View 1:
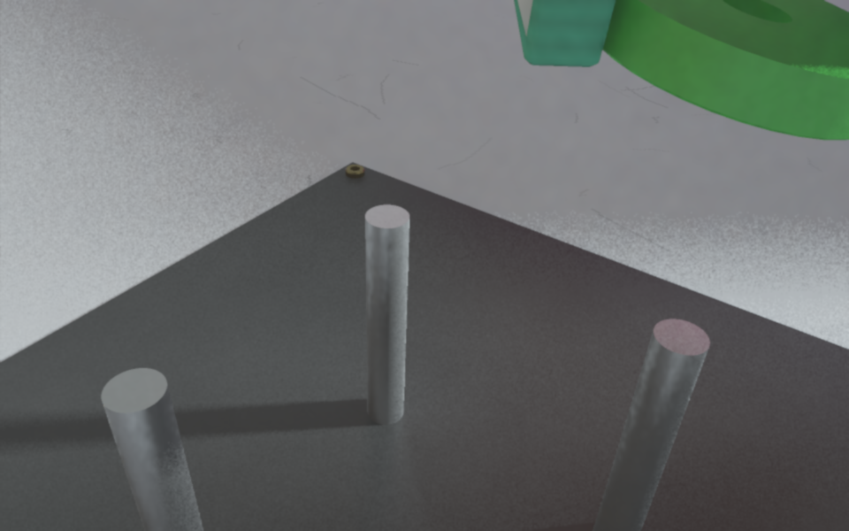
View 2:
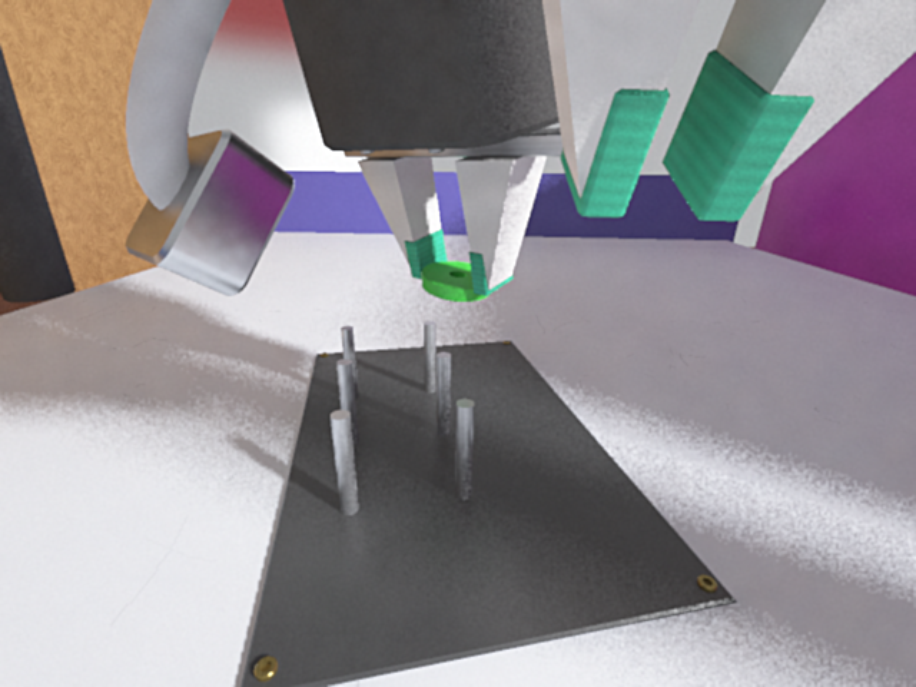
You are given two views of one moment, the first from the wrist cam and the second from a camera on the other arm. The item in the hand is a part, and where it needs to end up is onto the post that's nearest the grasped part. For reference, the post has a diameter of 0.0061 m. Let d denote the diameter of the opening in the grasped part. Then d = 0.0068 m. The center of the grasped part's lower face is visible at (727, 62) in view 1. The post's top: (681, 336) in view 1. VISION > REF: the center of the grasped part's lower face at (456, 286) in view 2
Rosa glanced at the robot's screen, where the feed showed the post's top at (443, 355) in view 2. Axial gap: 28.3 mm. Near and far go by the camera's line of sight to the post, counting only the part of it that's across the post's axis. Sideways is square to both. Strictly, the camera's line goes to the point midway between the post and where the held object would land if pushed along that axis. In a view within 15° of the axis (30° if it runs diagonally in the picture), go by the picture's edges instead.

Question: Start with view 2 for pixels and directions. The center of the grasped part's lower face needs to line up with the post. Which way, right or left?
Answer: Left
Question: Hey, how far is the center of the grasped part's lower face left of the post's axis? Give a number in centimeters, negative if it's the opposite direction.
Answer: -0.5
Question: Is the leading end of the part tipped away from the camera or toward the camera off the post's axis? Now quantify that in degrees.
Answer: 10° away
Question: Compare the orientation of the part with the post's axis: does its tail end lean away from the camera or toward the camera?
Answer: Toward
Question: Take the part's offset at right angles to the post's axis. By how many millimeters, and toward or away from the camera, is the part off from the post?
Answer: 6 mm away from the camera.
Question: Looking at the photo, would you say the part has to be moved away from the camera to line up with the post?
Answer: No
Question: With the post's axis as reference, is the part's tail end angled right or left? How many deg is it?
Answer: 5° right
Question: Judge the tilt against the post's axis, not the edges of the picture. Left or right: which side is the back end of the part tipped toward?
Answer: Right
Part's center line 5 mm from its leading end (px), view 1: (753, 11)
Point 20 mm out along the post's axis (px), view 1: (735, 177)
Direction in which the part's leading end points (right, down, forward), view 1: [-0.21, 0.75, 0.63]
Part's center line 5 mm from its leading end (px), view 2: (457, 275)
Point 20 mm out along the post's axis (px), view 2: (443, 310)
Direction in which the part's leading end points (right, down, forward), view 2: [-0.10, 0.85, 0.52]
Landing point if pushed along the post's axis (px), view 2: (455, 349)
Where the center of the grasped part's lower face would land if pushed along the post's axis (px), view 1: (658, 293)
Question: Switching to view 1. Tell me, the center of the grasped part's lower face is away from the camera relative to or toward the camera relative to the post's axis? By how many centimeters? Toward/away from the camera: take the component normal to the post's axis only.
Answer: 0.7 cm away
